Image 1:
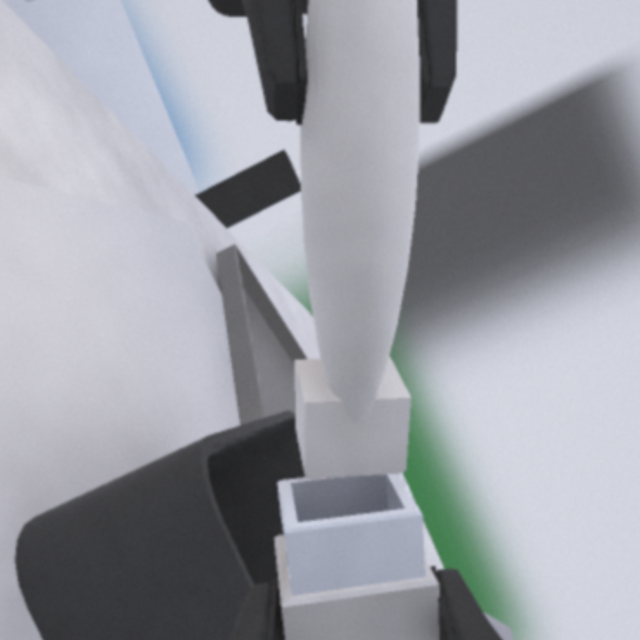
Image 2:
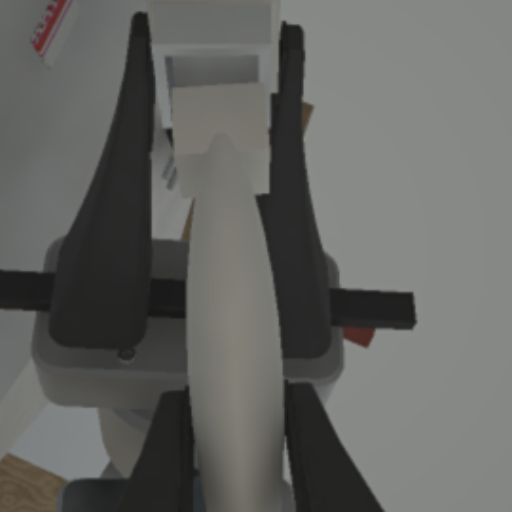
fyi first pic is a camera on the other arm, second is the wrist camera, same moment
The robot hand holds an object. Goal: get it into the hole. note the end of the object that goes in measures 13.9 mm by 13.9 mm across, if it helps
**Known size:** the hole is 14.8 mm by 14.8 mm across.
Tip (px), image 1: [348, 452]
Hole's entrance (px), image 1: [344, 495]
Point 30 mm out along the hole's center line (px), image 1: [327, 286]
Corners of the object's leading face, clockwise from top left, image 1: [298, 432], [384, 428], [402, 473], [307, 479]
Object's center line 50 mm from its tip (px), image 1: [358, 68]
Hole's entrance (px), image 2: [213, 90]
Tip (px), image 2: [219, 109]
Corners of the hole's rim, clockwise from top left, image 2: [164, 55], [259, 55], [259, 122], [172, 122]
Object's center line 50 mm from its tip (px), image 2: [239, 426]
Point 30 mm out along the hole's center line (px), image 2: [207, 239]
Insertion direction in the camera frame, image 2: [0.01, -0.82, 0.57]
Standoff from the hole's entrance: 0.59 cm
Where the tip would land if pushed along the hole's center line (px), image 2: [220, 82]
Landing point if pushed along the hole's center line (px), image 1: [351, 489]
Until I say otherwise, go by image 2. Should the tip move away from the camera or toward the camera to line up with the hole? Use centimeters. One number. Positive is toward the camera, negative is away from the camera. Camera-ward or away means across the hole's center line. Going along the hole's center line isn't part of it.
-0.17
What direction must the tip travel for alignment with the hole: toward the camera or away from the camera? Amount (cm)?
Away, 0.17 cm
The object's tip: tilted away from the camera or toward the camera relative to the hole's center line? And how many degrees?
Toward, 11°
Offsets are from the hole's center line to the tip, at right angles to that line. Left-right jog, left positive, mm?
1.1 mm
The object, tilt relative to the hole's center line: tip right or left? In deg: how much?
Left, 5°
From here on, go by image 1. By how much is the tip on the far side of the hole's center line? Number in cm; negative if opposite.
0.18
